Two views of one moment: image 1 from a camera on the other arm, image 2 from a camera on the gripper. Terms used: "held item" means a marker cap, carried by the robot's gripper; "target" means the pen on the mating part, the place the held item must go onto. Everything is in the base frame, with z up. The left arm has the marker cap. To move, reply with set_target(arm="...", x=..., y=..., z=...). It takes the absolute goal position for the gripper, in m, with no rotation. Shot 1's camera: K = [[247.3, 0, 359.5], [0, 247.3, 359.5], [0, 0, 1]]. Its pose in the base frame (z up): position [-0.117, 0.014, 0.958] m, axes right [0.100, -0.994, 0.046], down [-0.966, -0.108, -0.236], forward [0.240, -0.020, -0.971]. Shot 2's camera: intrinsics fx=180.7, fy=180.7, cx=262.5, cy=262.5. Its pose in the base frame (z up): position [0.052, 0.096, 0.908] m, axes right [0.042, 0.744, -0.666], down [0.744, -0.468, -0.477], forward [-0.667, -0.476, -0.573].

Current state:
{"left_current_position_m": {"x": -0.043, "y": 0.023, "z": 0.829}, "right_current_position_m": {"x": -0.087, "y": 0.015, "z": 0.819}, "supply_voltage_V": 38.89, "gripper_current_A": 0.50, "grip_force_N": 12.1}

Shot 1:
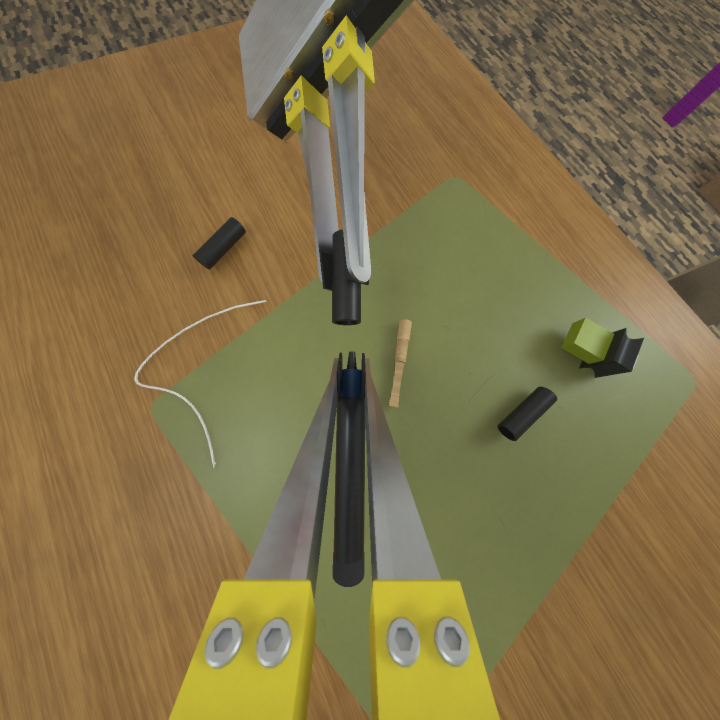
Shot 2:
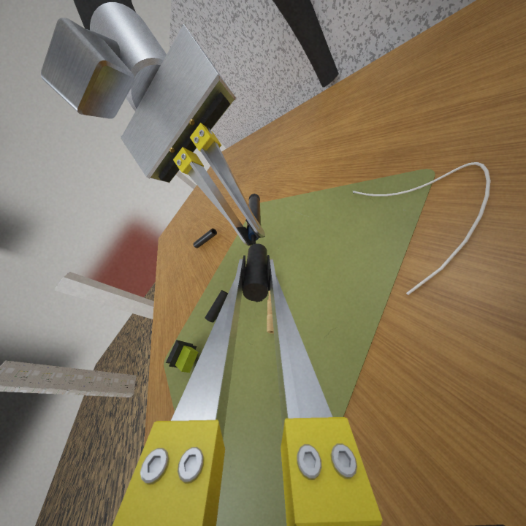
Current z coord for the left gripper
0.829
